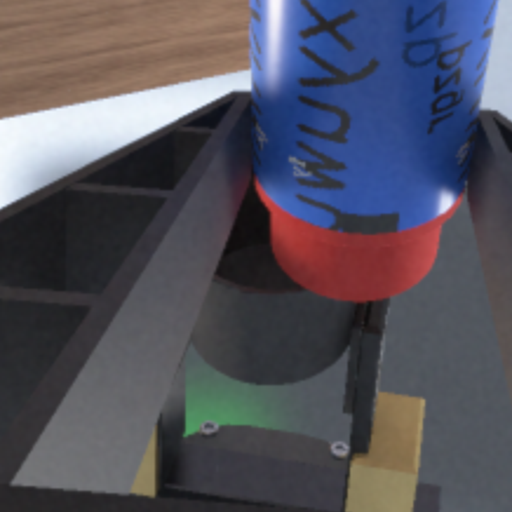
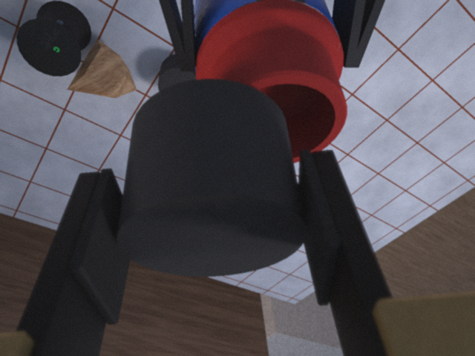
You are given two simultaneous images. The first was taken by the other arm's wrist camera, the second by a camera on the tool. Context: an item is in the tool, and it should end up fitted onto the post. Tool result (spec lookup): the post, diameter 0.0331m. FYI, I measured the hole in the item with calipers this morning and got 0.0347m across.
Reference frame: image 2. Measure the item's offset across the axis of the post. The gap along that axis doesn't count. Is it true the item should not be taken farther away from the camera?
Yes
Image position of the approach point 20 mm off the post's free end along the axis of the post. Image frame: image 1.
[349, 305]
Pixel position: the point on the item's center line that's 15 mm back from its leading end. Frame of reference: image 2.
[212, 189]
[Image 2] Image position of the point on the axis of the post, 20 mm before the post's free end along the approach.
[291, 197]
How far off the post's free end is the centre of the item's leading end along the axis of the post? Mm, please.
0.3 mm
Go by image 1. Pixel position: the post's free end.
[354, 239]
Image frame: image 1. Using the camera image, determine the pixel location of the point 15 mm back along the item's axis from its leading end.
[272, 274]
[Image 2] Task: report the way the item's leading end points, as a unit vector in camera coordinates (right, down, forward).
[-0.06, -0.82, 0.57]
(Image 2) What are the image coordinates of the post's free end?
[278, 127]
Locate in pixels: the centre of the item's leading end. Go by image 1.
[273, 224]
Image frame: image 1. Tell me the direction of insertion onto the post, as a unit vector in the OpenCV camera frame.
[0.05, -0.77, -0.63]
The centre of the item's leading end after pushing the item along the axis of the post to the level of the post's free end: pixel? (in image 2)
[210, 137]
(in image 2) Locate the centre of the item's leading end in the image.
[210, 138]
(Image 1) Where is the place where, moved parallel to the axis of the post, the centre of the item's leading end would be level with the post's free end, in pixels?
[273, 223]
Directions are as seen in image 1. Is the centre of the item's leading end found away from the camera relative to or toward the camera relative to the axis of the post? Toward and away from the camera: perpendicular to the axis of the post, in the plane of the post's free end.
away
